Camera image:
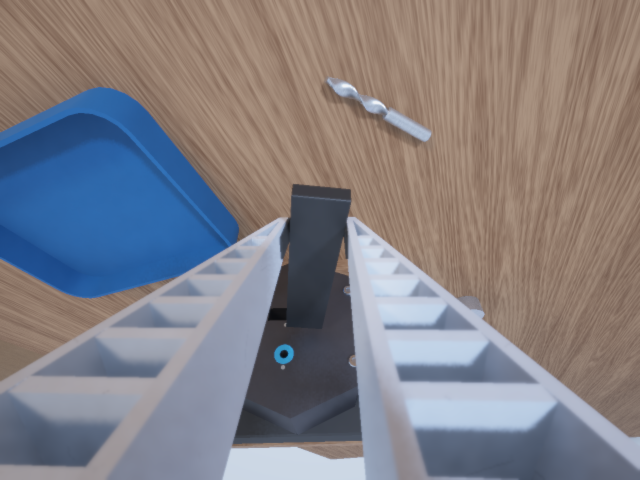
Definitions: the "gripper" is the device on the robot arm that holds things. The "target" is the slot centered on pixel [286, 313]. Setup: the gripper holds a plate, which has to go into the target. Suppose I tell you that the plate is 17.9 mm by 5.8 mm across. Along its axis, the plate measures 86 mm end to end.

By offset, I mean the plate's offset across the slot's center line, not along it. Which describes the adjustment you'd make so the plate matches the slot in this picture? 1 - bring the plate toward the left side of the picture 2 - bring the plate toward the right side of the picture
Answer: 1
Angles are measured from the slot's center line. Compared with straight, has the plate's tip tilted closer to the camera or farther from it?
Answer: Farther from the camera.
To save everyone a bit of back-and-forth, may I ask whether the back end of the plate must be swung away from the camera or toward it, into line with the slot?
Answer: Away
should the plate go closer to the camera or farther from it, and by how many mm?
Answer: farther from the camera, 12 mm
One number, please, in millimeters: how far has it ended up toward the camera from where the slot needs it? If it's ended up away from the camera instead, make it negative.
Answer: +12 mm
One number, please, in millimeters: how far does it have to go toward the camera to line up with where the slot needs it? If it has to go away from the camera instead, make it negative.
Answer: -12 mm
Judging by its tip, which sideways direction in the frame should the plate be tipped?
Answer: Right
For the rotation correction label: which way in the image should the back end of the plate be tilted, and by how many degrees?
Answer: Left, 7°
